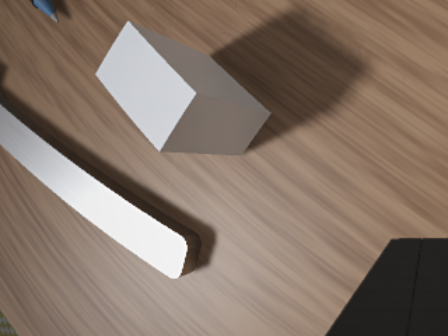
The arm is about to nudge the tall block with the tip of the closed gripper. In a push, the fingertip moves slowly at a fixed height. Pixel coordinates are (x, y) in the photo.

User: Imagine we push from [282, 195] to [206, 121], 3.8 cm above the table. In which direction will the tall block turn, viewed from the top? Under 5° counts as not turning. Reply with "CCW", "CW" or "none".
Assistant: none
